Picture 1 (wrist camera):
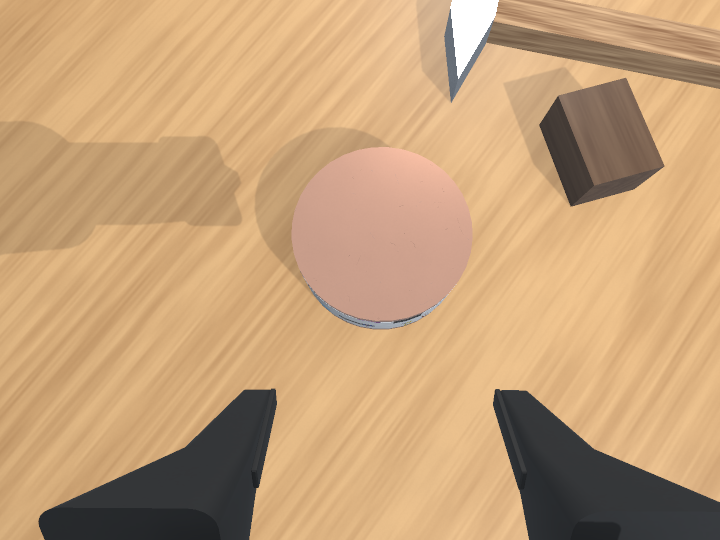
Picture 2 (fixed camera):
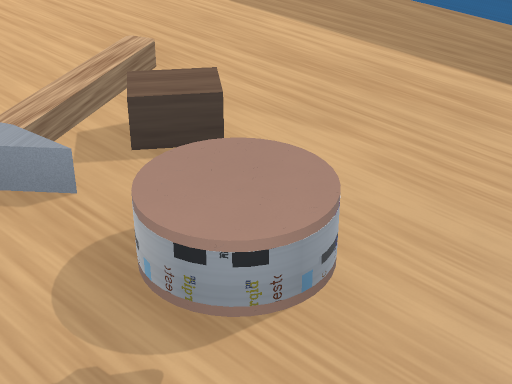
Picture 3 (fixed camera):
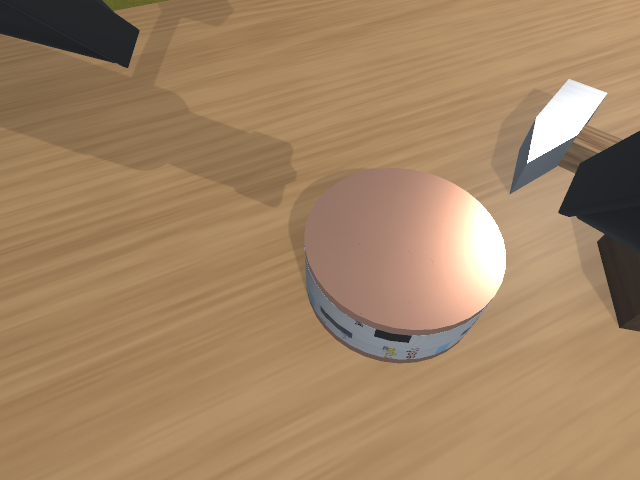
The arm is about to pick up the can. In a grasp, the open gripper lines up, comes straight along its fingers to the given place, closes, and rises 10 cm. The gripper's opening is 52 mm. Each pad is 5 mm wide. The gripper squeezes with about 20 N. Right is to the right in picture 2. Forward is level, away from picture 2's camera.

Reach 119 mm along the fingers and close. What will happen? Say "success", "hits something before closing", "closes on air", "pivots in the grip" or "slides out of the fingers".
closes on air

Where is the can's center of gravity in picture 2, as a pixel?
(236, 219)
